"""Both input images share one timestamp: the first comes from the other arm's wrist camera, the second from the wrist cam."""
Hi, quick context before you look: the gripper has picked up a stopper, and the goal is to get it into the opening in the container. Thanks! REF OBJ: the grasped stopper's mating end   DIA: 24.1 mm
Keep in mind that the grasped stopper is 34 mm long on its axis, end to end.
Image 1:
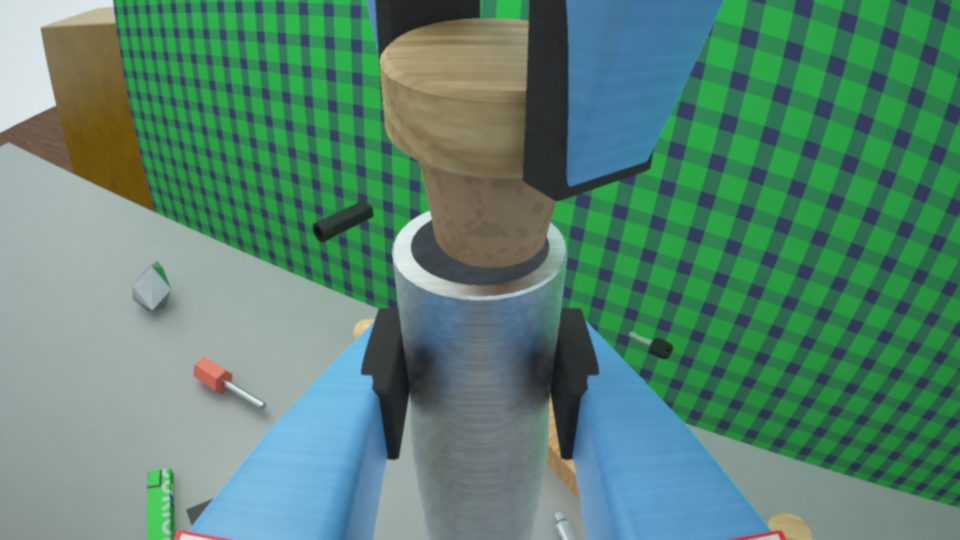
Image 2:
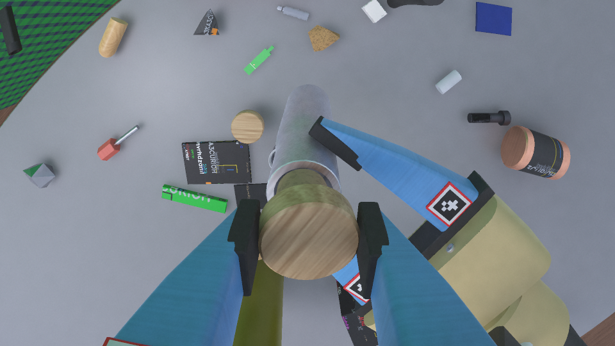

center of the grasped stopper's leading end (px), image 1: [490, 229]
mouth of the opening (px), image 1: [480, 242]
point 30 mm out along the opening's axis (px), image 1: [480, 78]
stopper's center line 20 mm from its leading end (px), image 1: [493, 131]
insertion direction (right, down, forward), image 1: [0.00, 0.81, 0.59]
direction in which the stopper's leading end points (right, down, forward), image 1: [-0.01, 0.73, 0.68]
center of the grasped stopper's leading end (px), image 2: [301, 190]
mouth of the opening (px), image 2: [303, 194]
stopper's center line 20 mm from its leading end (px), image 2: [306, 220]
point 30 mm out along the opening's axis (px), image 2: [301, 238]
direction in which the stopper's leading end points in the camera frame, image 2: [-0.09, -0.49, 0.87]
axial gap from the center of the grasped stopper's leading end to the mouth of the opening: 1 mm
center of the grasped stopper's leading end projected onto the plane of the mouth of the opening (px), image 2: [302, 188]
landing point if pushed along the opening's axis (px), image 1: [490, 236]

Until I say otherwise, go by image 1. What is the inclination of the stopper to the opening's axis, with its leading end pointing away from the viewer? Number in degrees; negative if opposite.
7

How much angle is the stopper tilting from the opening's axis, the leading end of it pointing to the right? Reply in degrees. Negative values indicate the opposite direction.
-1

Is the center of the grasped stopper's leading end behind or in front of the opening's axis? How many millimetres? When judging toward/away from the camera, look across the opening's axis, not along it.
2 mm behind

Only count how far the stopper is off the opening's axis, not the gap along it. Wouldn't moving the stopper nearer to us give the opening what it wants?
Yes

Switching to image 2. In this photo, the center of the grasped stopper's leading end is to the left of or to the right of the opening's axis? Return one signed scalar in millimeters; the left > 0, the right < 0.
1

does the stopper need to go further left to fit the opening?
no
